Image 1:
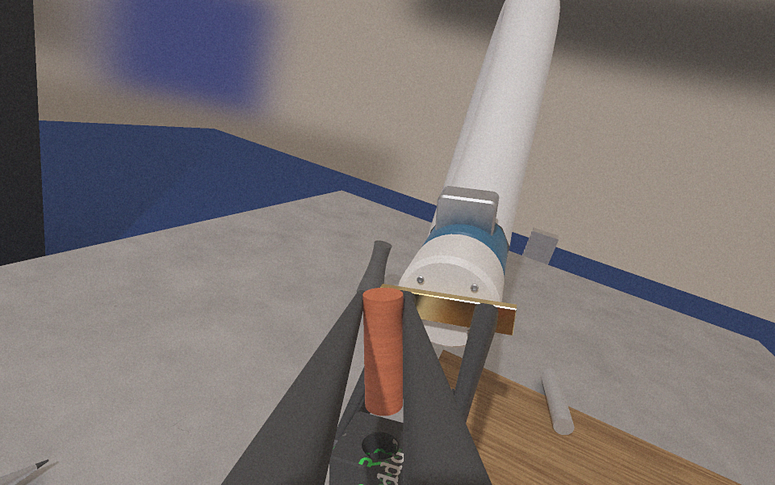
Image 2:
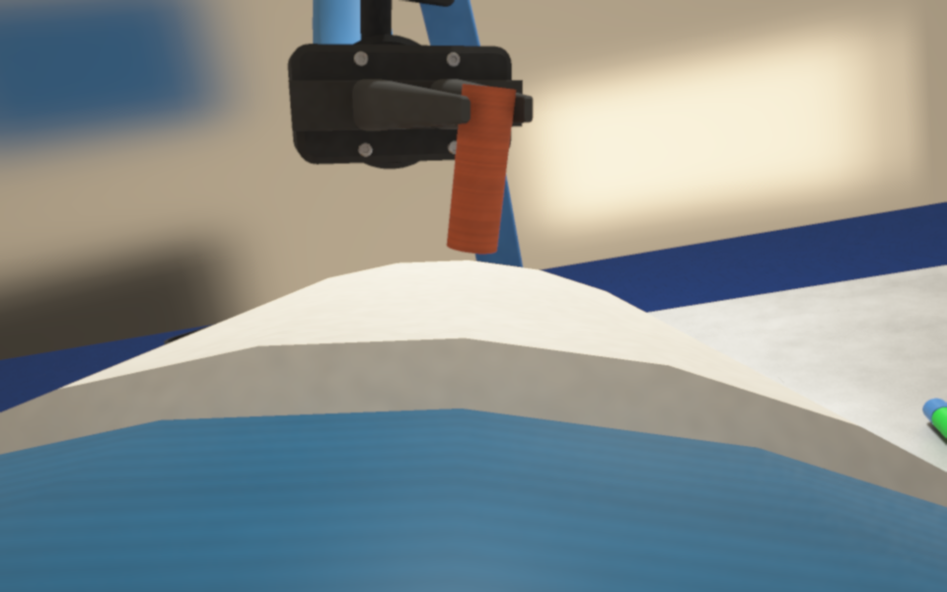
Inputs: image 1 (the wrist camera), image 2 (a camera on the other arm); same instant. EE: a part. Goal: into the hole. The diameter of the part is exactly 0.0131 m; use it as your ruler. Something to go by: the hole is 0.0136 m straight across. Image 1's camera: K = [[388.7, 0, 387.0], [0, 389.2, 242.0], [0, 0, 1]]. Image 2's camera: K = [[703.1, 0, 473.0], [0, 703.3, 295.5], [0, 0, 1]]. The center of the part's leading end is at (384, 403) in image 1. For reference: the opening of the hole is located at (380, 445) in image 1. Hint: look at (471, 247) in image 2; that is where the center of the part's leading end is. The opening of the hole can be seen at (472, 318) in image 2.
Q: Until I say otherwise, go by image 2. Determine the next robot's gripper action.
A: Tilt the part's back end 3° to the left, pivoting on its tip. Shift the part 1 mm to the right and 2 mm toward the viewer. Then push it straight in.
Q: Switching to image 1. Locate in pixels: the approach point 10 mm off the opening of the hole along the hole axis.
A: (381, 421)
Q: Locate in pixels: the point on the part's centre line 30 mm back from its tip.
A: (383, 322)
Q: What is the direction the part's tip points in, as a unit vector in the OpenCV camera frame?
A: [0.01, 0.98, 0.20]
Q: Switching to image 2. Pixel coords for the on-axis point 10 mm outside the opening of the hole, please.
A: (474, 281)
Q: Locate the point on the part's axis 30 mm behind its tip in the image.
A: (484, 128)
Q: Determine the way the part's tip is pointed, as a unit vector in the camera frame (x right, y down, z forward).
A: [-0.11, 0.96, 0.28]
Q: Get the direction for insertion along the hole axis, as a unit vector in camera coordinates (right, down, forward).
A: [-0.05, 0.96, 0.28]
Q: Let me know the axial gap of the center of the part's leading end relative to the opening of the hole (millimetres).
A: 18 mm
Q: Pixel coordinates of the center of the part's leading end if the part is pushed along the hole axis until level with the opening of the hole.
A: (468, 316)
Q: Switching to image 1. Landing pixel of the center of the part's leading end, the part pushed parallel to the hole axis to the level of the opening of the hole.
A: (381, 449)
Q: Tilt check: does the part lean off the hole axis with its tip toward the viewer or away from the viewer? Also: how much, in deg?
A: toward, 1°
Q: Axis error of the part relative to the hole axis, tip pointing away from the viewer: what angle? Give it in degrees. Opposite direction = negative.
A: -1
